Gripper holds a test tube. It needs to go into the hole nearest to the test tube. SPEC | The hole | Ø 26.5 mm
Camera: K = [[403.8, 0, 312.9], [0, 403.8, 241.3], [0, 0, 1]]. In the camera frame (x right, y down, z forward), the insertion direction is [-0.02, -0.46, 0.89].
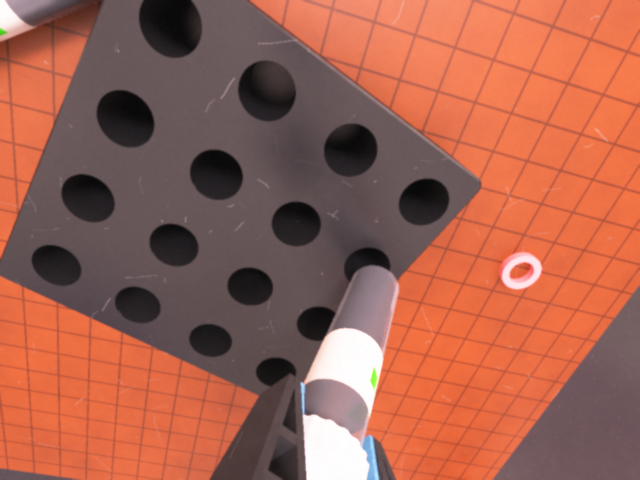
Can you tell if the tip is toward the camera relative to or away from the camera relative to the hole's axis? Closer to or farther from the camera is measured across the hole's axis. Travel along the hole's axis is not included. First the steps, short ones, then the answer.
Tip at (374,285), hole at (367,268)
Gap along the axis ≈ 14.8 mm
Pushed straight in, it lands at (370,271)
Its miss has a component of 4.4 px away from the camera
Scale that way ≈ 1.5 px/mm
Offset = 4.4 / 1.5 = 2.9 mm
Answer: Away

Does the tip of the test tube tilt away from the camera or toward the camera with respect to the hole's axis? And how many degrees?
8 deg away

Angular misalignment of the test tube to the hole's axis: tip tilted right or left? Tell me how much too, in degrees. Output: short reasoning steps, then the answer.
Tip at (374,285)
50 mm back along its center line: (355,343)
If it were straight, that would be at (392,350)
The difference has a component of 34.2 px left
At about 2.34 px/mm, that's 34.2 / 2.34 = 14.6 mm
Its tail end leans asin(14.6 / 50) = 17° that way, so its tip points right
Answer: 17 deg right
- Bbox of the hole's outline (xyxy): [343, 247, 390, 287]
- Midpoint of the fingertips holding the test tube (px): (323,419)
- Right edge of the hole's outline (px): (389,262)
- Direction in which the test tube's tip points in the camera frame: [0.30, -0.40, 0.87]
